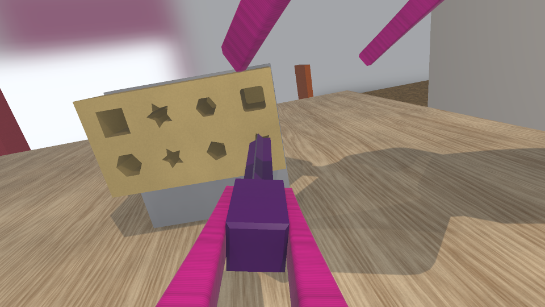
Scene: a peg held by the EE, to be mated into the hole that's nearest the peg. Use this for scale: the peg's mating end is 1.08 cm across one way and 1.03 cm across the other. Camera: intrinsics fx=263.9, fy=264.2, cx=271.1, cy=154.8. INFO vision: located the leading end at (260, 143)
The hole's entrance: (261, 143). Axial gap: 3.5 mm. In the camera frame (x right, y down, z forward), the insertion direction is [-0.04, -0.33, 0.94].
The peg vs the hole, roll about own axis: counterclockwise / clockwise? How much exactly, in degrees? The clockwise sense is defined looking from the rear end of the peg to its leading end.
Clockwise, 12 deg
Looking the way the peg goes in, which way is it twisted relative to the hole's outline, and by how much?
Clockwise, 12°
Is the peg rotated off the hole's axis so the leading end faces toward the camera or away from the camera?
Toward
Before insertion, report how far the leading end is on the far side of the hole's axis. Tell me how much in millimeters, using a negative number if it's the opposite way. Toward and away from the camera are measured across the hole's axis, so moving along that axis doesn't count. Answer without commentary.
-0.9
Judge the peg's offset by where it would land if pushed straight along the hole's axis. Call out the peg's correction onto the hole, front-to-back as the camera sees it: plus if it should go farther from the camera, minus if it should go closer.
+0.9 mm
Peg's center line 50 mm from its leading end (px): (258, 193)
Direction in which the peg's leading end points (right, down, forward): [-0.02, -0.37, 0.93]
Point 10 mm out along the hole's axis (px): (261, 149)
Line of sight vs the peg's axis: 19 deg
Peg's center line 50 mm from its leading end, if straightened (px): (261, 188)
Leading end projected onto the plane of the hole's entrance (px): (260, 141)
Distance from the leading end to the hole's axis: 0.9 mm
